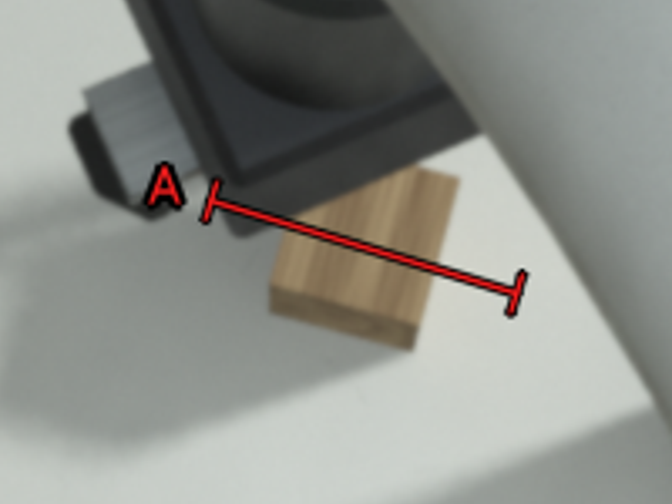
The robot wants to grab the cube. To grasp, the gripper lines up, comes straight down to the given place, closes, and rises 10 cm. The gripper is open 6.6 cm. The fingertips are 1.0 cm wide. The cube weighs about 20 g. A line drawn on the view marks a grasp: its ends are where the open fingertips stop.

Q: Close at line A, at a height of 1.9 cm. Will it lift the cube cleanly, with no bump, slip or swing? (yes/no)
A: yes
